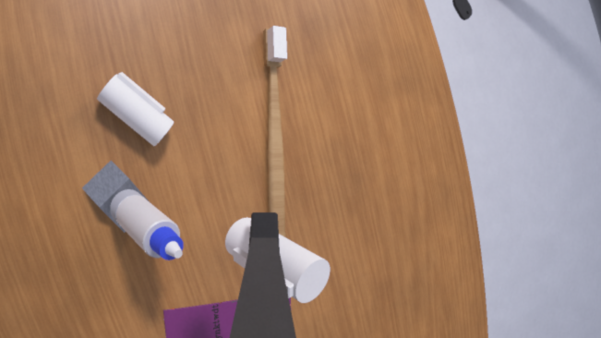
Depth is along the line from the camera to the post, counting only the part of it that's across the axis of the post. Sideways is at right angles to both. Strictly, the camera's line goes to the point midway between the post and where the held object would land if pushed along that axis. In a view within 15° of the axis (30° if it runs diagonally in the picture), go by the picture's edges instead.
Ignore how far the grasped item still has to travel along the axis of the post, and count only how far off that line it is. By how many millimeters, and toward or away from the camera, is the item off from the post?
8 mm away from the camera.

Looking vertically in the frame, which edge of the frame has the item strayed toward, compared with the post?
The top edge

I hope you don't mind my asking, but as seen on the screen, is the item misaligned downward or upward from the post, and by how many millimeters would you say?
Upward, 22 mm

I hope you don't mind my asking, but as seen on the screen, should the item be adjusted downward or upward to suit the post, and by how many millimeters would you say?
Downward, 22 mm
